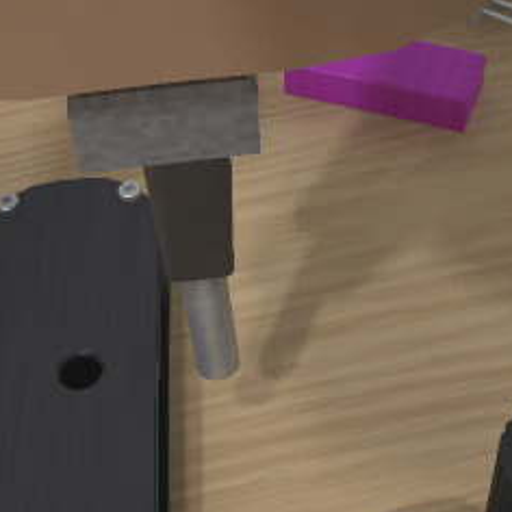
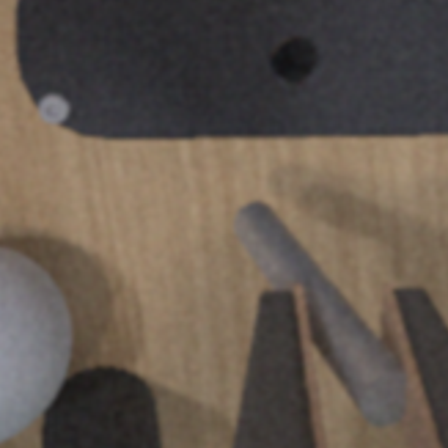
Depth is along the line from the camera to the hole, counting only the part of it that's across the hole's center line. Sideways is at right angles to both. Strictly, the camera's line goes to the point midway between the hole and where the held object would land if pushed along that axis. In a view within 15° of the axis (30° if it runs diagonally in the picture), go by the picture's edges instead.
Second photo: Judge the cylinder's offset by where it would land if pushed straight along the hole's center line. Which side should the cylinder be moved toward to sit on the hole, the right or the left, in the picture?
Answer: right
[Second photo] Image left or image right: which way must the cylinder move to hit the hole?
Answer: Image right
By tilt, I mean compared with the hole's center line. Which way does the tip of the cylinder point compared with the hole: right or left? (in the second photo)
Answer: Left
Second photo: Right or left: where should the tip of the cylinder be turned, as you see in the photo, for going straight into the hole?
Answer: right
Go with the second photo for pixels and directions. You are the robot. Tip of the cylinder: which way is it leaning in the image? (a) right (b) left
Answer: b
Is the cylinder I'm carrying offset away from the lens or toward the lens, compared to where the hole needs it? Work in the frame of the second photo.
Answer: It's offset away from the lens.
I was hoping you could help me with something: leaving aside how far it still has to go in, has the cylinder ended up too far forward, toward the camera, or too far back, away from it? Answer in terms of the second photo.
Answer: back
